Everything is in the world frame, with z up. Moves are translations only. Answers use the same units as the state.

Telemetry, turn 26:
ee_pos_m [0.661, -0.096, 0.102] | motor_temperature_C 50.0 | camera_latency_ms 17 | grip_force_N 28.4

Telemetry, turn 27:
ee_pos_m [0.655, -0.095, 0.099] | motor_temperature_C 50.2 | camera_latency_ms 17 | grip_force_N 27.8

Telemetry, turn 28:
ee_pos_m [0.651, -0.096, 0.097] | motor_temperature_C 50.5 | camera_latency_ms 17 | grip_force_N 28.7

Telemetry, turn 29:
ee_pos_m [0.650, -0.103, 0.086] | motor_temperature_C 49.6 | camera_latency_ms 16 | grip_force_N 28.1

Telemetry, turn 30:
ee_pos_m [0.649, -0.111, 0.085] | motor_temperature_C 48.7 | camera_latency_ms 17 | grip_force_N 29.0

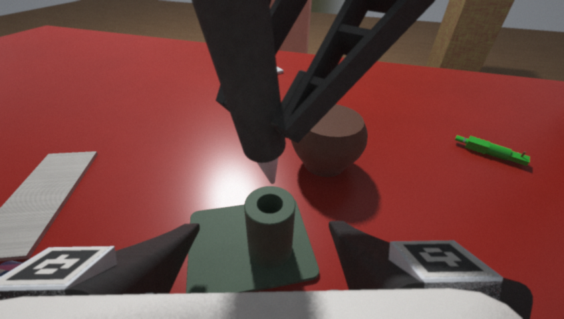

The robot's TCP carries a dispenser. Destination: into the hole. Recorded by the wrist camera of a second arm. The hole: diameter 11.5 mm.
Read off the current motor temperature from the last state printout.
48.7 C
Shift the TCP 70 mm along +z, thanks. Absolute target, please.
[0.649, -0.111, 0.155]
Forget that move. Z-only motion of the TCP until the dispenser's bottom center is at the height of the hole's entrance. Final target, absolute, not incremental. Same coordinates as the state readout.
[0.649, -0.111, 0.070]
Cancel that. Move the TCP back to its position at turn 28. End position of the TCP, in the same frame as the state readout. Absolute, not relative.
[0.651, -0.096, 0.097]
